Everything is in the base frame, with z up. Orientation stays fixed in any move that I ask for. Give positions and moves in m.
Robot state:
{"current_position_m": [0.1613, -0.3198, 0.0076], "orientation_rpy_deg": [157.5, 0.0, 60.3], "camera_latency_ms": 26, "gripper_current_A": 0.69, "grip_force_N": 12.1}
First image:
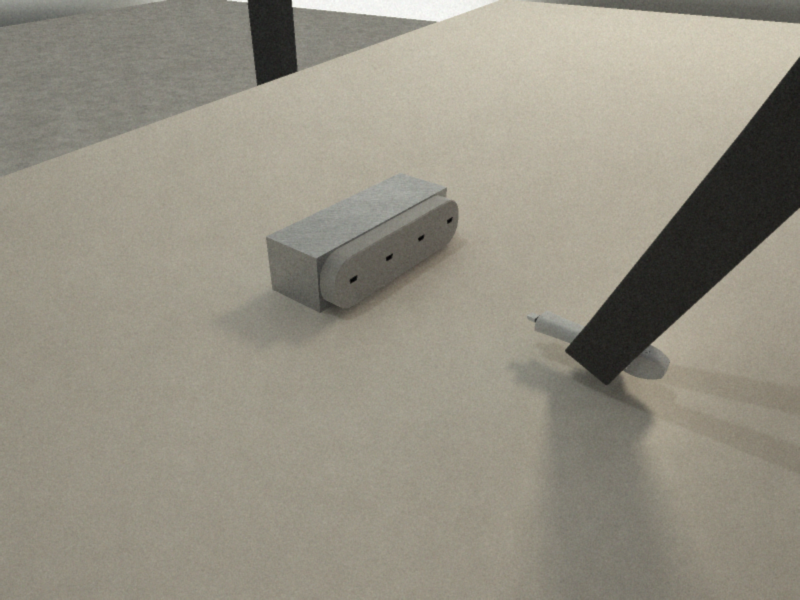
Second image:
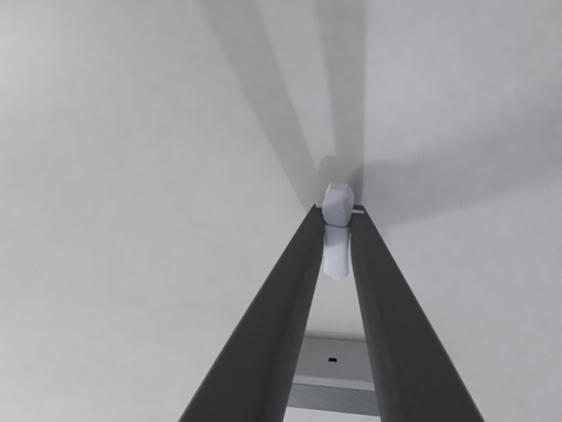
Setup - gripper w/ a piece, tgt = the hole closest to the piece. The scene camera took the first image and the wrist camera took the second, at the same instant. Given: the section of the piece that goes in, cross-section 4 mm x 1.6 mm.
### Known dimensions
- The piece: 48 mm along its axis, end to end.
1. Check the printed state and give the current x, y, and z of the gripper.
[0.1613, -0.3198, 0.0076]
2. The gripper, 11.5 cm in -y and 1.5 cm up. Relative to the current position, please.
[0.0000, -0.1150, 0.0150]
